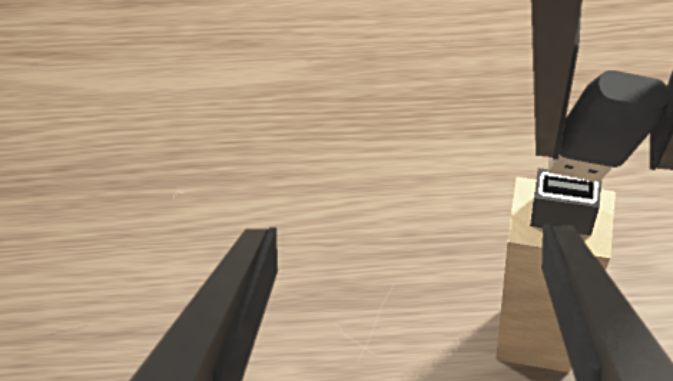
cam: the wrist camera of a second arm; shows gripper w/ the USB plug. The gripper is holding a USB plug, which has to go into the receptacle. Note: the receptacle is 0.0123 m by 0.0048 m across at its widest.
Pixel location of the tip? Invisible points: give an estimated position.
(574, 169)

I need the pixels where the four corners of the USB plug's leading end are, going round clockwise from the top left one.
(548, 154), (600, 164), (599, 183), (547, 173)

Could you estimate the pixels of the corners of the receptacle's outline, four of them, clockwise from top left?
(543, 174), (595, 182), (593, 200), (541, 192)

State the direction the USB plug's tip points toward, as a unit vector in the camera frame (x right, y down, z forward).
[-0.15, 0.49, 0.86]

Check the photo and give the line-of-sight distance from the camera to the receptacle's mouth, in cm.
22.1 cm

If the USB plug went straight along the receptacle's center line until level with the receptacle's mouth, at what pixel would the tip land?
(568, 196)

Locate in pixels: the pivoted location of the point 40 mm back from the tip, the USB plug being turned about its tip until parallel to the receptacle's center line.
(595, 72)

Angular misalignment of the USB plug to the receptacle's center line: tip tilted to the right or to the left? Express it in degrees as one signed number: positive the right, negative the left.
-11

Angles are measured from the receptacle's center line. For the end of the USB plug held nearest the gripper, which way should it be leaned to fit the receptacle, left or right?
left

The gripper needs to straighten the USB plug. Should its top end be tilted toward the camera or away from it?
away

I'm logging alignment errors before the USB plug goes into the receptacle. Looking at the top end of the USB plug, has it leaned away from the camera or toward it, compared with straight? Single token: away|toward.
toward

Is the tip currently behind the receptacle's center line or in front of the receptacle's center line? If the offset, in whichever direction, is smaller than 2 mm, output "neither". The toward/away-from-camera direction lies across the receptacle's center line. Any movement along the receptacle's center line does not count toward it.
In front

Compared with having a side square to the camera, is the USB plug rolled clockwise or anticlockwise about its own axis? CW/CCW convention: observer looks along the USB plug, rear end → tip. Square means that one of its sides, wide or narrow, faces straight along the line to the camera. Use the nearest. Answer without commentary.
Anticlockwise

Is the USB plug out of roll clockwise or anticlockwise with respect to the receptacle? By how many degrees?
Anticlockwise, 3°
